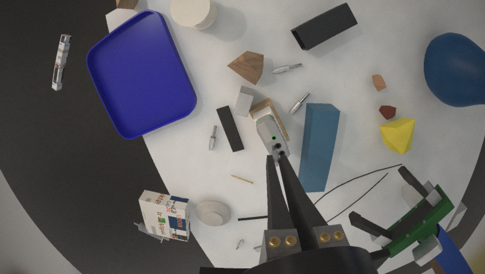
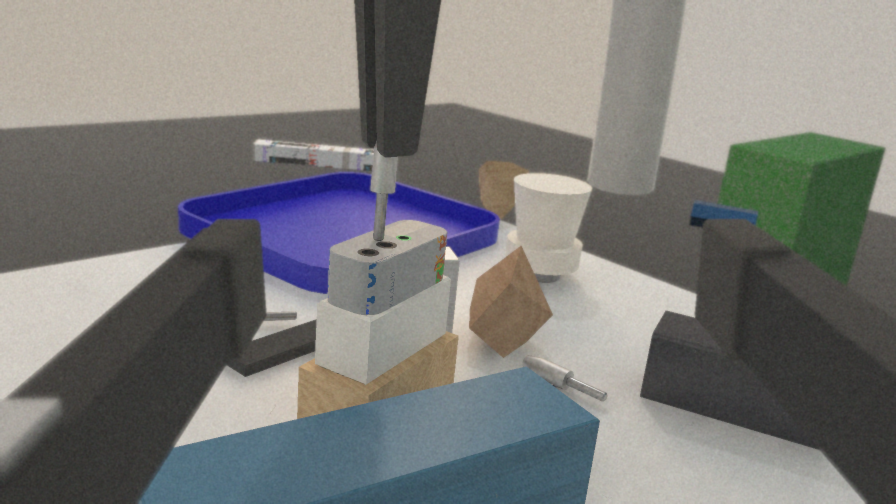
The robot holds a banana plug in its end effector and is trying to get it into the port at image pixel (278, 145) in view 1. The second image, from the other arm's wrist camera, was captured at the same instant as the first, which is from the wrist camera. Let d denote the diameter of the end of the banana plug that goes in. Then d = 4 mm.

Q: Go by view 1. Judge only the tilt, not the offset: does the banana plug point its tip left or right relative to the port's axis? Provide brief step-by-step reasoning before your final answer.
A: Tip at [273, 146]
30 mm back along its center line: [275, 159]
If it were straight, that would be at [276, 160]
The difference has a component of 0.9 px left
At about 1.02 px/mm, that's 0.9 / 1.02 = 0.9 mm
Its tail end leans asin(0.9 / 30) = 2° that way, so its tip points right
Final answer: right

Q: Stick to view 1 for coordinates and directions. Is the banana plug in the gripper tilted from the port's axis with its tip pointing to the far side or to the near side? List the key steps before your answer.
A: Tip at [273, 146]
30 mm back along its center line: [275, 159]
If it were straight, that would be at [276, 160]
The difference has a component of 1.4 px to the near side
At about 0.86 px/mm, that's 1.4 / 0.86 = 1.6 mm
Its tail end leans asin(1.6 / 30) = 3° that way, so its tip points to the far side
Final answer: far side

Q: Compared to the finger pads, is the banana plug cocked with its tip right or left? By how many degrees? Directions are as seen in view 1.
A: 5 degrees right
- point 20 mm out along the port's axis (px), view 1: [280, 154]
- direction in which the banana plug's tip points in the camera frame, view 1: [0.06, -0.39, 0.92]
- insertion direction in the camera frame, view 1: [0.02, -0.43, 0.90]
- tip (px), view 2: [378, 239]
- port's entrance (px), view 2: [386, 244]
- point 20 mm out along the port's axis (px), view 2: [390, 190]
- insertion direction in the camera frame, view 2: [-0.09, 0.94, 0.33]
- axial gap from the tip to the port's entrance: 0.2 mm
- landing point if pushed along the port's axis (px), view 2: [378, 240]
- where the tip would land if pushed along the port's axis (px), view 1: [273, 146]

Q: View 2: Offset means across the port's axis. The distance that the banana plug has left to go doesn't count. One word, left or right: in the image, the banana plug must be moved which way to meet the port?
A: right

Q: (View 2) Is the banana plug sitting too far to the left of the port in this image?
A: Yes
